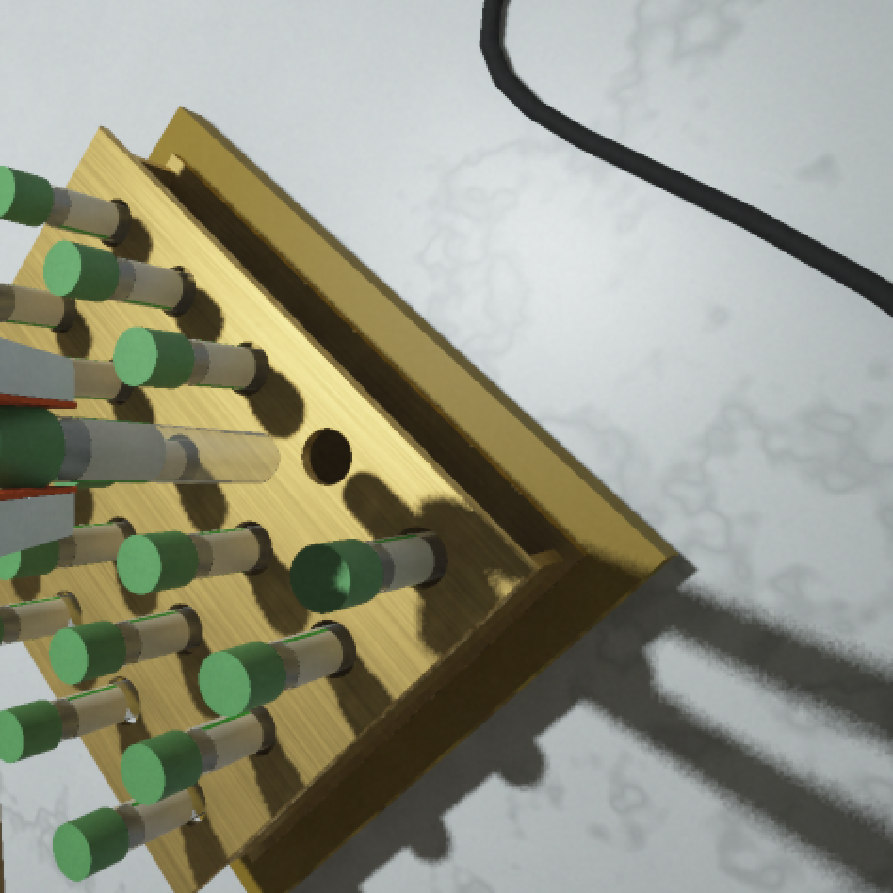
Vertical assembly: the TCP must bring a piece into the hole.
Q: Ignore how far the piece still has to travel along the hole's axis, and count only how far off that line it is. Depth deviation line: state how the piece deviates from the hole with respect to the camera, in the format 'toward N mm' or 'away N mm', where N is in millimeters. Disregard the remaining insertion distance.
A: toward 1 mm

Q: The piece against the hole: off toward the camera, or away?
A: toward the camera

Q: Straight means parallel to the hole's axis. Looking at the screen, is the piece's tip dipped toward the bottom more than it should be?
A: Yes

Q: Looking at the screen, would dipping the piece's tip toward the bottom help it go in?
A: No

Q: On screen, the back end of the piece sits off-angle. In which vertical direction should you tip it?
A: Down
